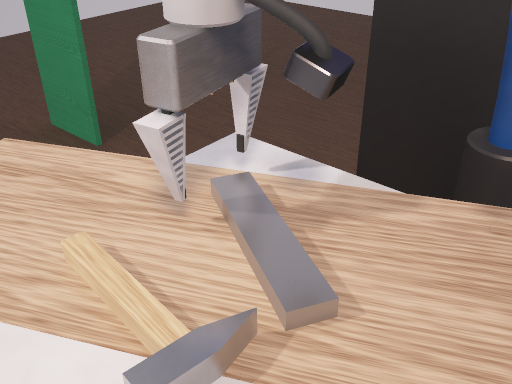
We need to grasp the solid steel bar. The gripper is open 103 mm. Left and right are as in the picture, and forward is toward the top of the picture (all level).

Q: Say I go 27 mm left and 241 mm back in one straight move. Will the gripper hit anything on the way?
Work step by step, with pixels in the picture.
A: Path of the gripper's tip: (213, 173) to (141, 368)
Height above the table: 28 mm to 28 mm
Nothing is in the way.
Answer: No.
